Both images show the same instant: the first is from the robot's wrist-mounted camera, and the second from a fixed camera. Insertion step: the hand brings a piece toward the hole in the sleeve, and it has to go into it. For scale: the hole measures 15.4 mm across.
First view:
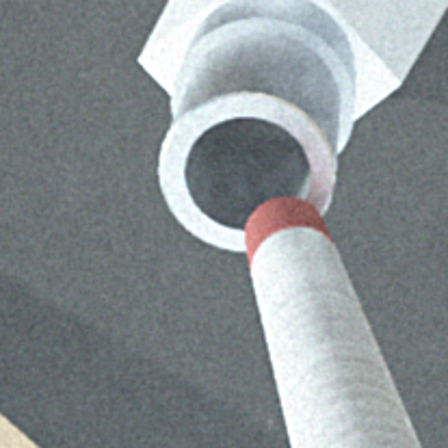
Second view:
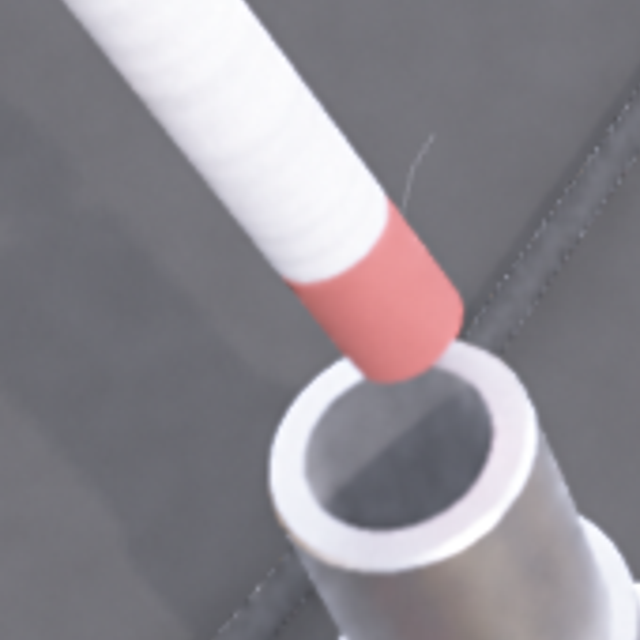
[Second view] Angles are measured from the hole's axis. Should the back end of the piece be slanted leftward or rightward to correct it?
It should be slanted rightward.
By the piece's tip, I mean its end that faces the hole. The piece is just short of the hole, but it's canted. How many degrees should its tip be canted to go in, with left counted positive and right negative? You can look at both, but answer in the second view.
+9°
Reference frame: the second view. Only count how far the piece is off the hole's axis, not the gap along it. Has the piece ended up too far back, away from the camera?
Yes
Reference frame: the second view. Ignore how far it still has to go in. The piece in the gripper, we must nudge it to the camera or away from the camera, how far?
To the camera, 6.4 mm.
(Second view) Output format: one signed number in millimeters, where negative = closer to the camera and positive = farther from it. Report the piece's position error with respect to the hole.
6.4
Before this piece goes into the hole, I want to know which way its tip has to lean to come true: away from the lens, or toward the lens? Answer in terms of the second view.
Away from the lens
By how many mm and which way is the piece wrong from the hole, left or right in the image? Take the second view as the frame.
4.6 mm right
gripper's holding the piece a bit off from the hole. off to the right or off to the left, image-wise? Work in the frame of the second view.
to the right
